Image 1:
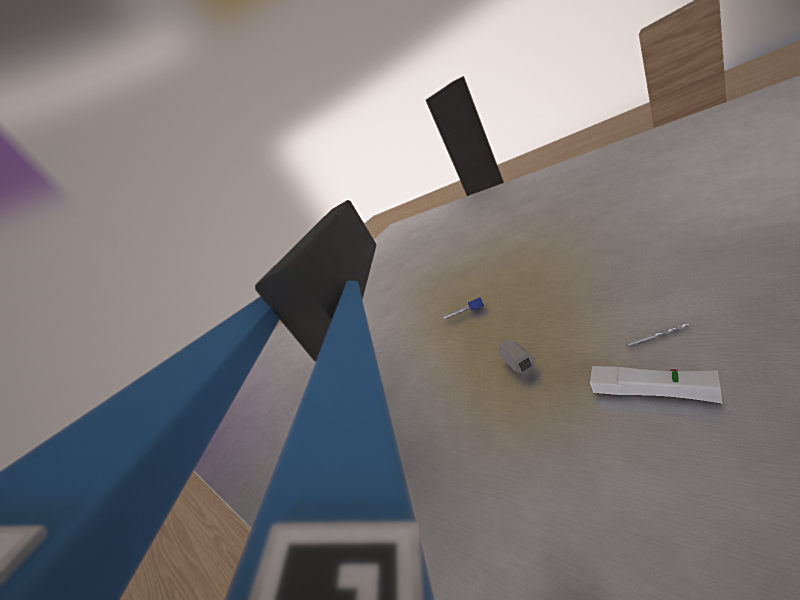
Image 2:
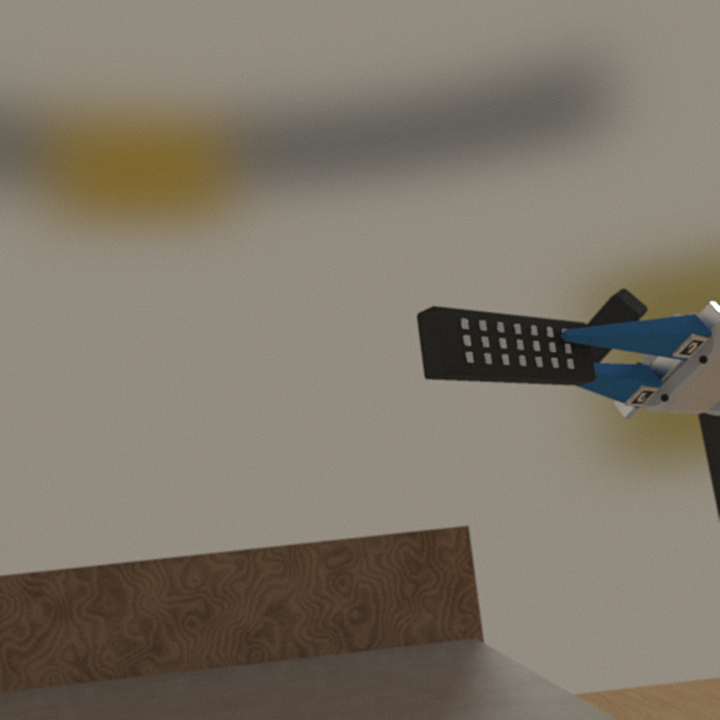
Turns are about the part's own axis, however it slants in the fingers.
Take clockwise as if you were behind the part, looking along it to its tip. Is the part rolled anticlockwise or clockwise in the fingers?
Anticlockwise
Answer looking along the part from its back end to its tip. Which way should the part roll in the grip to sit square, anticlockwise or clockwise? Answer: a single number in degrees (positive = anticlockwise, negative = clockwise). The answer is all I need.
-30
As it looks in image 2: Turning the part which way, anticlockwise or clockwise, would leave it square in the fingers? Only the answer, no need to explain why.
Anticlockwise
